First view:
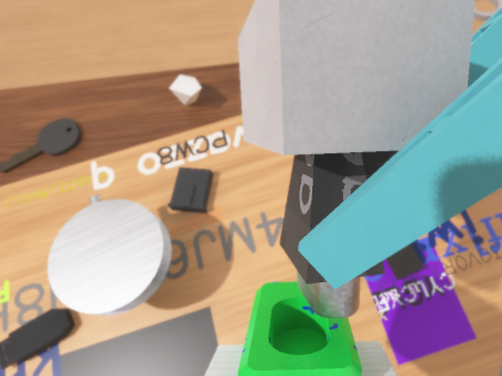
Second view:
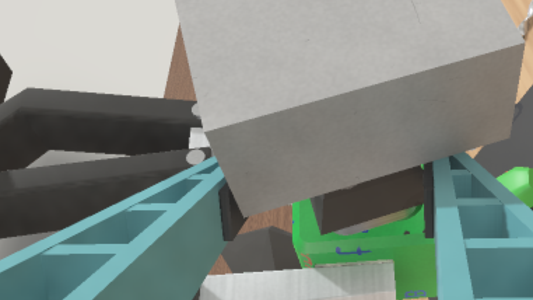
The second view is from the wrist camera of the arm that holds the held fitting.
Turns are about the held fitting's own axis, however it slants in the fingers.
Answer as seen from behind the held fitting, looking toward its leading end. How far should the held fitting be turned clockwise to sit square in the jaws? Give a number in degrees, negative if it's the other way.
+19
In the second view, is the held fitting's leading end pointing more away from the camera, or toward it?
away
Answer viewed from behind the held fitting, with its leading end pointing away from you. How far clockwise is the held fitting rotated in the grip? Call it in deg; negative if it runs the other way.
-19
